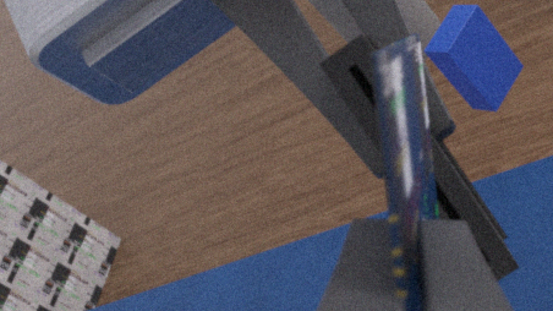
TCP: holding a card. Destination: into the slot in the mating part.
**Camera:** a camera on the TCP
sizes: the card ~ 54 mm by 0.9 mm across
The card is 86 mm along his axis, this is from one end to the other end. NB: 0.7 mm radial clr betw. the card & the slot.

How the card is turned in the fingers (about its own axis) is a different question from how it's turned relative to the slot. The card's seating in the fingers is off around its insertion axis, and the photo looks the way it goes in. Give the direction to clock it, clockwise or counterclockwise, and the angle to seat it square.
clockwise, 8°
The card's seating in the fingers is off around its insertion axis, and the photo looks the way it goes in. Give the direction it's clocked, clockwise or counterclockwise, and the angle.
counterclockwise, 8°
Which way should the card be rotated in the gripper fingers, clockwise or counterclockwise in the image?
Clockwise
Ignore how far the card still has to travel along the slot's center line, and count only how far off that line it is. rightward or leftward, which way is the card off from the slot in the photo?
rightward
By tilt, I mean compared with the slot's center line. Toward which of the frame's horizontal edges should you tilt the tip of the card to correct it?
Toward the bottom edge
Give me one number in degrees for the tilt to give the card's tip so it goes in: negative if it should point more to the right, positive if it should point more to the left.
+4°
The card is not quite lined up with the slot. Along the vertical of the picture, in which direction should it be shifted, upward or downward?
Downward
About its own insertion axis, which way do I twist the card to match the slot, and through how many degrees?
Counterclockwise, through 28 degrees.
